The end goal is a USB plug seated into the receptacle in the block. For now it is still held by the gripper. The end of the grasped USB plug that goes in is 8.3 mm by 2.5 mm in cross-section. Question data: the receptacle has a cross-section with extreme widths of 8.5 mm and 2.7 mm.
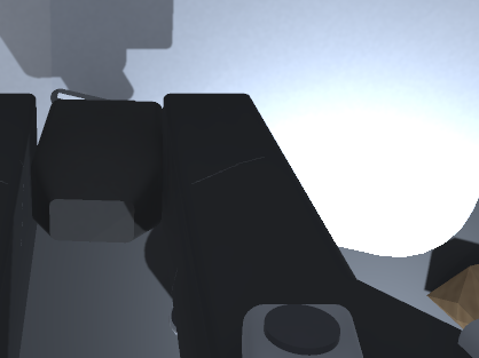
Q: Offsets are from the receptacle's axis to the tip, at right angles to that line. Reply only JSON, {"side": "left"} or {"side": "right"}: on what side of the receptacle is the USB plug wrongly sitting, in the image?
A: {"side": "right"}
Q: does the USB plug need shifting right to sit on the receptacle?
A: no
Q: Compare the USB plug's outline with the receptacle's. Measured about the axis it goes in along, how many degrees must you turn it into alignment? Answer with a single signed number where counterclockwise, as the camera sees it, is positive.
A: -14 degrees
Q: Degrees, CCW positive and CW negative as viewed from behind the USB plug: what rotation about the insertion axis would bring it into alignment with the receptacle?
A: -14°
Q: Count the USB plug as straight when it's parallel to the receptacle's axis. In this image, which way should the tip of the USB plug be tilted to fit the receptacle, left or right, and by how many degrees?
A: Left, 4 degrees
